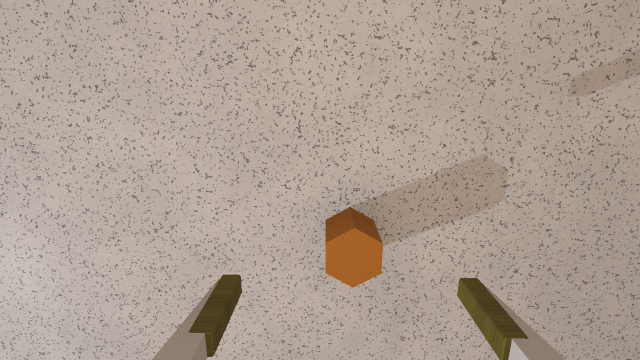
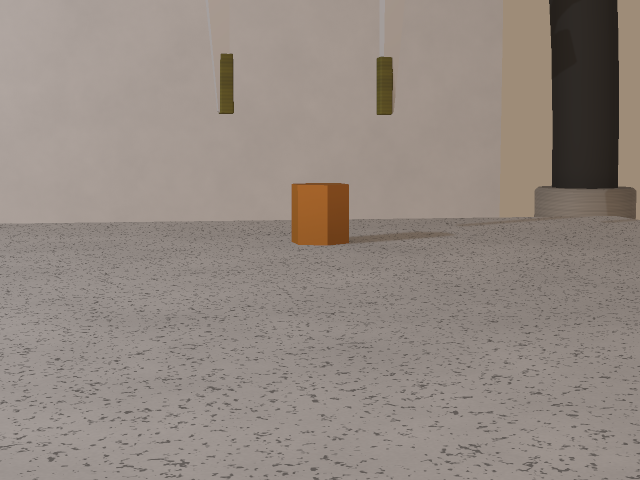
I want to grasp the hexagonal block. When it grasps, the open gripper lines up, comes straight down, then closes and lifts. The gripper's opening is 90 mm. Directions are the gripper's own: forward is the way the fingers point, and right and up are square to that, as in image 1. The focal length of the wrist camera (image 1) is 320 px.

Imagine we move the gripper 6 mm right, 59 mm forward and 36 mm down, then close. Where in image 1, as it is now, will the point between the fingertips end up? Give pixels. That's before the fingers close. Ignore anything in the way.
[350, 284]

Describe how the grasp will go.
The fingers miss it, and close on air.

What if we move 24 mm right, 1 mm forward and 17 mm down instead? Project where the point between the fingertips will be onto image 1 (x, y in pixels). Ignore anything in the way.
[403, 319]

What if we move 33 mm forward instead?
[345, 250]

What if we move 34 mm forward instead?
[344, 248]

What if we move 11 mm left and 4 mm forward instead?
[321, 280]

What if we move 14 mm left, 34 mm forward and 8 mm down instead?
[317, 262]

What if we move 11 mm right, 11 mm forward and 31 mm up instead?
[375, 207]
